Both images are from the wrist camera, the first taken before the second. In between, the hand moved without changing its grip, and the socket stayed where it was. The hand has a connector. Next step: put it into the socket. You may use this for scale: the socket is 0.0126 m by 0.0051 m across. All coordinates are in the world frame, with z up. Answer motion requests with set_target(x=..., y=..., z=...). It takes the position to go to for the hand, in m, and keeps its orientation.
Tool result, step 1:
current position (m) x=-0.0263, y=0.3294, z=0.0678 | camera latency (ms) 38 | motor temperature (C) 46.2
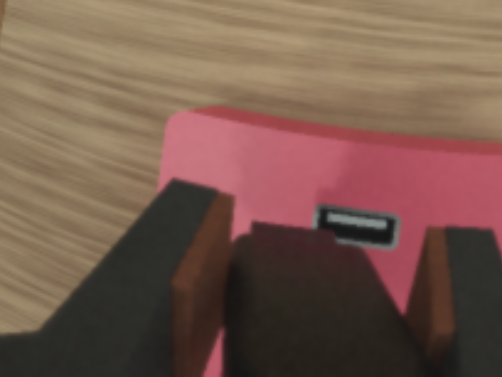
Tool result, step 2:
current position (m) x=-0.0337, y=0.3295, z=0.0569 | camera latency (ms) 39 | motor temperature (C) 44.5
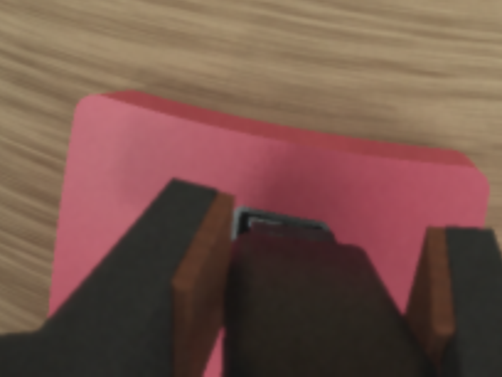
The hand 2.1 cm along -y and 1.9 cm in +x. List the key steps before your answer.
Now at x=-0.0337, y=0.3295, z=0.0569
Move by x=0.0190, y=-0.0210, z=0.0000
x: -0.0337 + 0.0190 = -0.0147
y: 0.3295 - 0.0210 = 0.3085
z: 0.0569 + 0.0000 = 0.0569
Final answer: set_target(x=-0.0147, y=0.3085, z=0.0569)
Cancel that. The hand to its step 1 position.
set_target(x=-0.0263, y=0.3294, z=0.0678)
